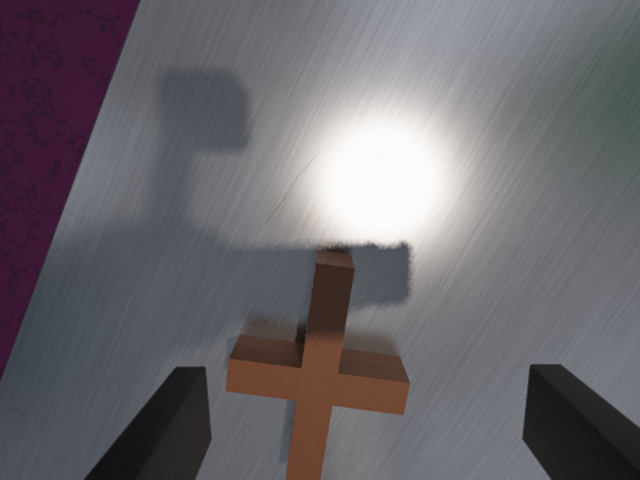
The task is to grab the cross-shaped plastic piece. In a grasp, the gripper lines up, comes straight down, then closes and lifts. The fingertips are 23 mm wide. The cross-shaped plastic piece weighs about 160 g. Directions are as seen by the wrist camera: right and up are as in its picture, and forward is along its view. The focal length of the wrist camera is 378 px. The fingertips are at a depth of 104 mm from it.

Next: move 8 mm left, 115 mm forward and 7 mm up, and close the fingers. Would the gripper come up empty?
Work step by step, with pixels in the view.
Open fingertips: (253, 306) and (403, 305)
Their height above the table: 35 mm
Way in: clear.
Between the pads: nothing. They close 3 mm short of it.
Answer: Yes.

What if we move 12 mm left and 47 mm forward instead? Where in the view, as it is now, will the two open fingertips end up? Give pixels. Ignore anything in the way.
(213, 353) and (431, 351)

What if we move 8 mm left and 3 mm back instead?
(175, 408) and (499, 407)

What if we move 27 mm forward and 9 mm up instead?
(231, 344) and (482, 342)

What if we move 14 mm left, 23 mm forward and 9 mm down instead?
(188, 402) and (447, 401)

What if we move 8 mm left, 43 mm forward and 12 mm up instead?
(221, 325) and (444, 323)

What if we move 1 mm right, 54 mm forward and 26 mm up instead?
(248, 286) and (456, 284)
